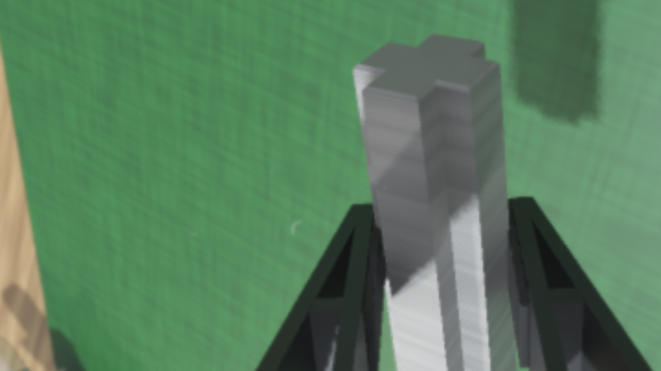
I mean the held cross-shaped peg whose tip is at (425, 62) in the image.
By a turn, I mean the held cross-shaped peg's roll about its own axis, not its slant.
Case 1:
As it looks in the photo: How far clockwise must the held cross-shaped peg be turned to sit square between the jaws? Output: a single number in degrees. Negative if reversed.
-31

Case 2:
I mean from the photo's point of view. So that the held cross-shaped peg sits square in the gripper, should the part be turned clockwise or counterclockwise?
counterclockwise
